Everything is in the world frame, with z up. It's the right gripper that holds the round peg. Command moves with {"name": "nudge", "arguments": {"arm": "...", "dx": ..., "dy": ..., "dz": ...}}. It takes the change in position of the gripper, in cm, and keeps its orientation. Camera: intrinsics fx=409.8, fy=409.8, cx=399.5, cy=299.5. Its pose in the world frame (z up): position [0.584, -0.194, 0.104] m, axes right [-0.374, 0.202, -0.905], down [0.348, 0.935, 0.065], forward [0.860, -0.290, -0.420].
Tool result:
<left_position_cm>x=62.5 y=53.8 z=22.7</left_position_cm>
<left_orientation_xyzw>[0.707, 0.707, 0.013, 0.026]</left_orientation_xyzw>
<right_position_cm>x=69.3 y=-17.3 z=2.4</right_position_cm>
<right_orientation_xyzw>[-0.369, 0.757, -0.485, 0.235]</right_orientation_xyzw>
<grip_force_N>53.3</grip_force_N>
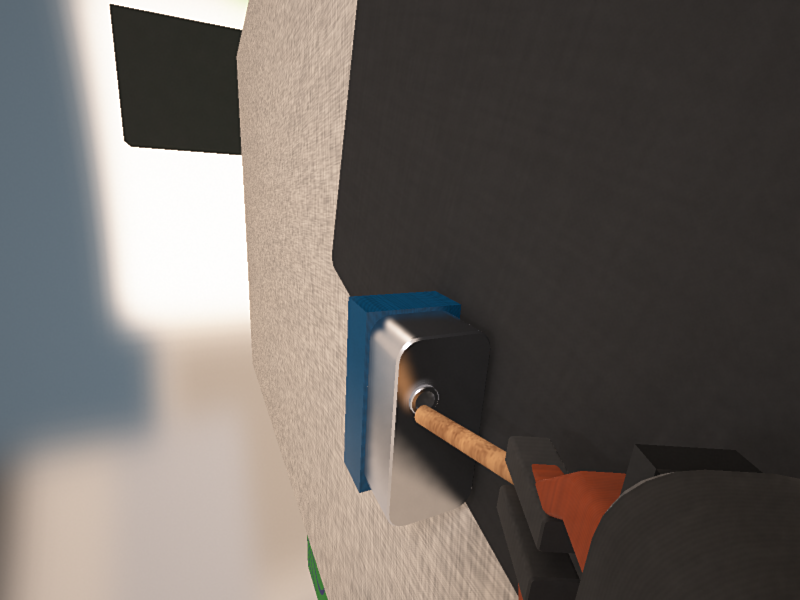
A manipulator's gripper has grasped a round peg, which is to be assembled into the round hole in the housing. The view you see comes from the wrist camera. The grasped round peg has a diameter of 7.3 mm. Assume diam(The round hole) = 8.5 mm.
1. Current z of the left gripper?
22.7
